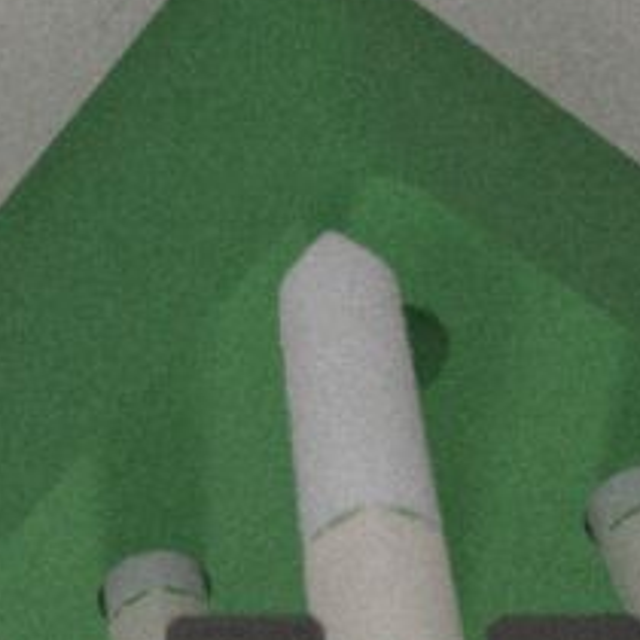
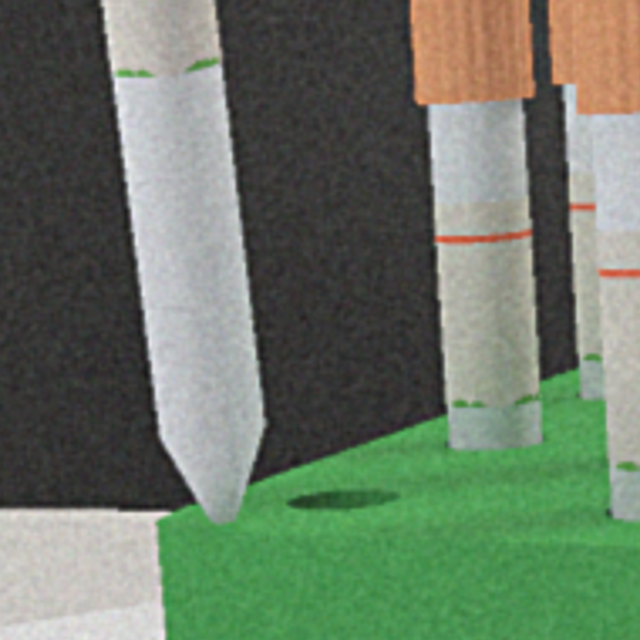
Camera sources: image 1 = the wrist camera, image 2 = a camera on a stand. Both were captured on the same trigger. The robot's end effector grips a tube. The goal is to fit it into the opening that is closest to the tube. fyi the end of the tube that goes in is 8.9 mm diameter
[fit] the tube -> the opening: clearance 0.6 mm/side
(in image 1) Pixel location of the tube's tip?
[330, 244]

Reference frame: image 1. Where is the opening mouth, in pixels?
[388, 355]

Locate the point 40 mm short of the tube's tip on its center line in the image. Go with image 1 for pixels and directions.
[376, 568]

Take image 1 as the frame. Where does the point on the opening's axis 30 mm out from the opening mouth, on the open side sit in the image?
[477, 605]

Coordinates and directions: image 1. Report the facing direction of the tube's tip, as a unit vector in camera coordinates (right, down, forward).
[0.00, -0.65, 0.76]

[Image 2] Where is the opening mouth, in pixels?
[343, 499]

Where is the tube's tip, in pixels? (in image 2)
[223, 519]

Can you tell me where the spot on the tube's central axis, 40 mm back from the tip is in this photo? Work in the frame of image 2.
[165, 59]

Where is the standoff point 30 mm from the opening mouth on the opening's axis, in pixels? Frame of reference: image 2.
[319, 160]

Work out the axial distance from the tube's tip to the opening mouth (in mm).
0.3 mm

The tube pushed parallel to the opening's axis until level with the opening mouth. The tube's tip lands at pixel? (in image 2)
[224, 522]

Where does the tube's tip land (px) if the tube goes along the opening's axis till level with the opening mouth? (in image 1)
[329, 242]

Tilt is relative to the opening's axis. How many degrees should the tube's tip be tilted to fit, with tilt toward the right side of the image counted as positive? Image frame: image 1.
-6°

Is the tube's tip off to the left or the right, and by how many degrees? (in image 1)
The right, 6°

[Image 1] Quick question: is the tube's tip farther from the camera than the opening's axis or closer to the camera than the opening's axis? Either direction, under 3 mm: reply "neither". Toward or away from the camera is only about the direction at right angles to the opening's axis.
Closer

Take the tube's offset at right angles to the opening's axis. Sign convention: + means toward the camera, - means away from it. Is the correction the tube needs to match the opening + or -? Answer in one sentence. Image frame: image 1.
The correction is -.

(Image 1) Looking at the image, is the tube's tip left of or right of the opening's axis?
Left

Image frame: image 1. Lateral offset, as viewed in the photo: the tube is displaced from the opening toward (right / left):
Left

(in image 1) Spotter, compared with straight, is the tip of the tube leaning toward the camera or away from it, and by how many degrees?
Away from the camera, 6°
